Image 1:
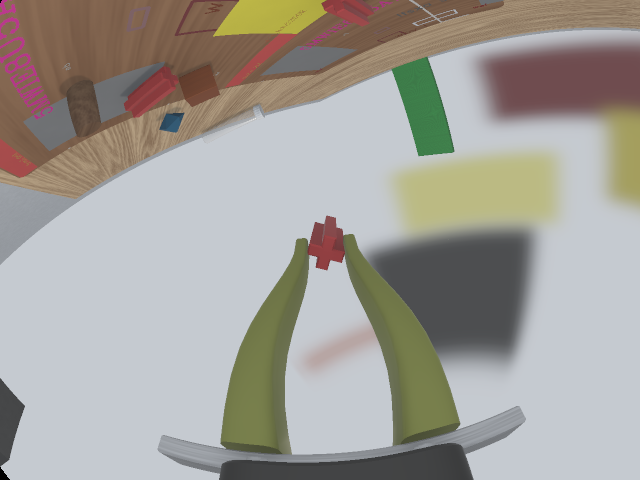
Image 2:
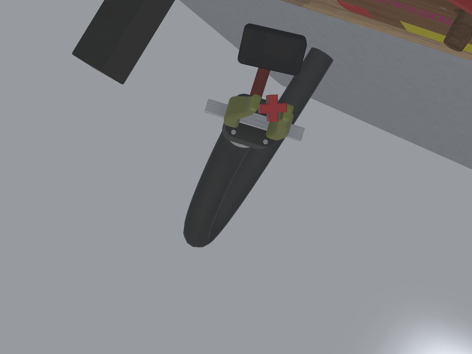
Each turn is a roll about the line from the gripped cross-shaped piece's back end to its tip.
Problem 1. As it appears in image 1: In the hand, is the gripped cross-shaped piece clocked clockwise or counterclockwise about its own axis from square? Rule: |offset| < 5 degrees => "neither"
Clockwise
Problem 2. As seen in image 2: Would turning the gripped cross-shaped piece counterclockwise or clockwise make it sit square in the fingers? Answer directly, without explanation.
Clockwise
